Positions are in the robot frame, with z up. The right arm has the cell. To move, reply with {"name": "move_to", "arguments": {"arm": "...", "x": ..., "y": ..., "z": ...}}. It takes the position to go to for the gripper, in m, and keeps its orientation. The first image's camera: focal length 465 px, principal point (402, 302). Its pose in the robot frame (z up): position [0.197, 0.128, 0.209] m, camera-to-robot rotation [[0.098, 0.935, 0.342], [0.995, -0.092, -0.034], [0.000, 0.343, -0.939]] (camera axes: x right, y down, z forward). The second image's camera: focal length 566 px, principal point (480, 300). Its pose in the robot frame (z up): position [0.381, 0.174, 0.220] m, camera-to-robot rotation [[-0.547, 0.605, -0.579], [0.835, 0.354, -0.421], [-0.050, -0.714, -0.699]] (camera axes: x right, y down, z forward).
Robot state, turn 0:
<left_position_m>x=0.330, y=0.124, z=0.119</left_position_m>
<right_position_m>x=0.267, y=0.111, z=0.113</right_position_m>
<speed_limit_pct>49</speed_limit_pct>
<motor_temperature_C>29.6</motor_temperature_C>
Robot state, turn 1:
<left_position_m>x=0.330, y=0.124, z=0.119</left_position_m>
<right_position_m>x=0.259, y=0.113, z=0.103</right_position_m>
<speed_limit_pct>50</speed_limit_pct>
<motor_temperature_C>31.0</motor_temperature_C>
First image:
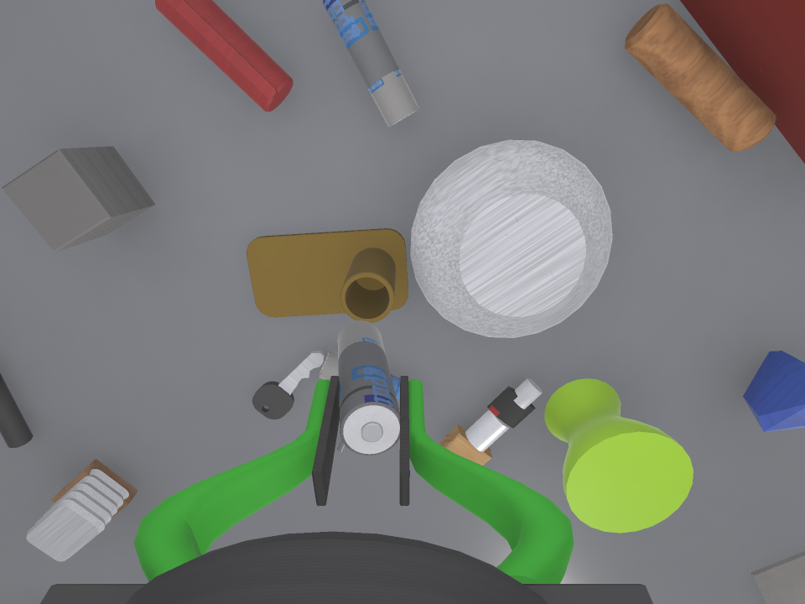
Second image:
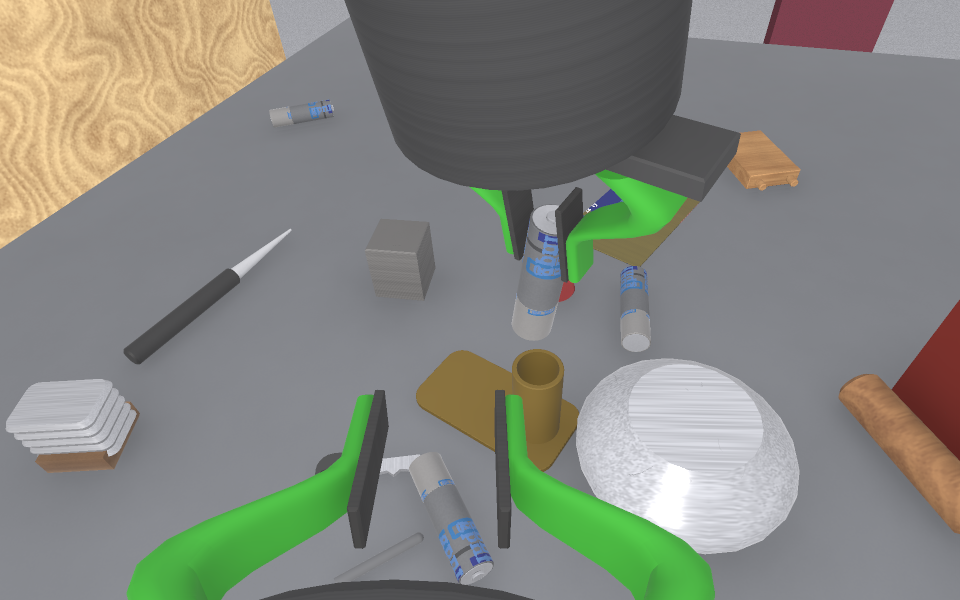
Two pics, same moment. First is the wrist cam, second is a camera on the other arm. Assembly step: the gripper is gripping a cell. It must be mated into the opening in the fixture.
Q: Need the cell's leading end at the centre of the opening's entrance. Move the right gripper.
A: {"name": "move_to", "arguments": {"arm": "right", "x": 0.255, "y": 0.114, "z": 0.075}}
